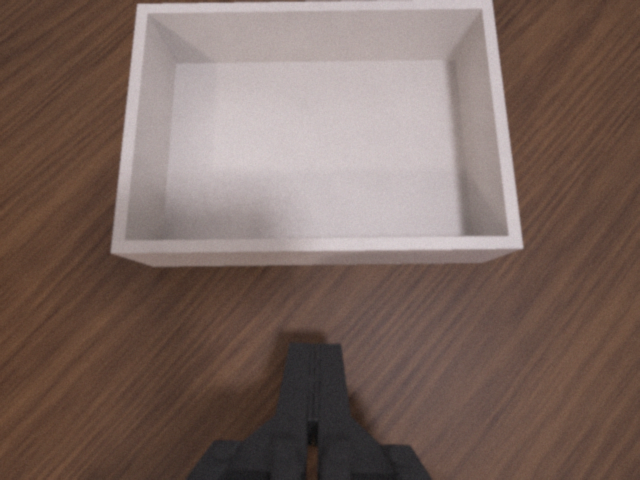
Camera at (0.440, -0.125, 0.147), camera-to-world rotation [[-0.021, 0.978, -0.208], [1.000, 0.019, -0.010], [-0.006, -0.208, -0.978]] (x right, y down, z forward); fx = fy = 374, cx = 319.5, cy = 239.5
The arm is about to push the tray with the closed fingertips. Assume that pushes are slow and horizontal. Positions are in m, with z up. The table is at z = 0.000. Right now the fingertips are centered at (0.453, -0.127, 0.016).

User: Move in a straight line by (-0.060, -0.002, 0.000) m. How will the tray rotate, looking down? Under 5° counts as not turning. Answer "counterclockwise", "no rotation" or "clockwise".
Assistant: no rotation

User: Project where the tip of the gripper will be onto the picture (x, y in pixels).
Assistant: (312, 189)

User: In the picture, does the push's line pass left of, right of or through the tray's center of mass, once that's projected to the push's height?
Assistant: Through it
